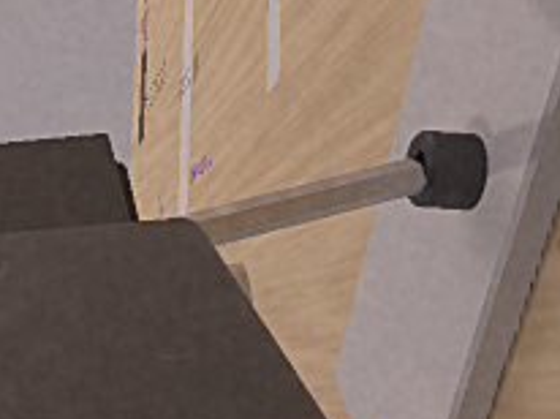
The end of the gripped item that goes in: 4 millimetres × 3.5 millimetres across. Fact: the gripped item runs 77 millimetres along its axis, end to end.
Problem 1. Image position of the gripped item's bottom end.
[416, 175]
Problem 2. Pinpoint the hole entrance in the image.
[417, 168]
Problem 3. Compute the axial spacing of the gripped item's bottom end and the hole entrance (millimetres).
0.7
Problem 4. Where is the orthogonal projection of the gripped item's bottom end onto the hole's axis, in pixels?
[410, 168]
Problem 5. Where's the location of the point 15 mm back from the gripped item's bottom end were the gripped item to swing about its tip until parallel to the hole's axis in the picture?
[279, 166]
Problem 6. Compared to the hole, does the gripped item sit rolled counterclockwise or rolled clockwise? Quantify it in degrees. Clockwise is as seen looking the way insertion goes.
Unclear from this view: somewhere between 18° clockwise and 17° counterclockwise. I'd look again from closer, or from another side.
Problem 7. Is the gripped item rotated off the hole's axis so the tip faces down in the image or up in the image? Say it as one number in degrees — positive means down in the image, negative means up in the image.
-16
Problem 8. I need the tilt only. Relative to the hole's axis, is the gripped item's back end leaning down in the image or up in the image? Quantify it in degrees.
16° down
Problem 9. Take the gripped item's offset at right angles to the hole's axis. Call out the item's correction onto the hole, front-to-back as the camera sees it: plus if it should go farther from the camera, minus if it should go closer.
+1.7 mm
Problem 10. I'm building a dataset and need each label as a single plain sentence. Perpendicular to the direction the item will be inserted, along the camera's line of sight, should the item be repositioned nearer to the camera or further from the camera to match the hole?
It should be repositioned further from the camera.
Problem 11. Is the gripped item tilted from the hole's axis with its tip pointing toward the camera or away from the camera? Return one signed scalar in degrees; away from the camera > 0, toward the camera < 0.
+14
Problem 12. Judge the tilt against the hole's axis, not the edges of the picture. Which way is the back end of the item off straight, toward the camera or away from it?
Toward the camera, by 14°.
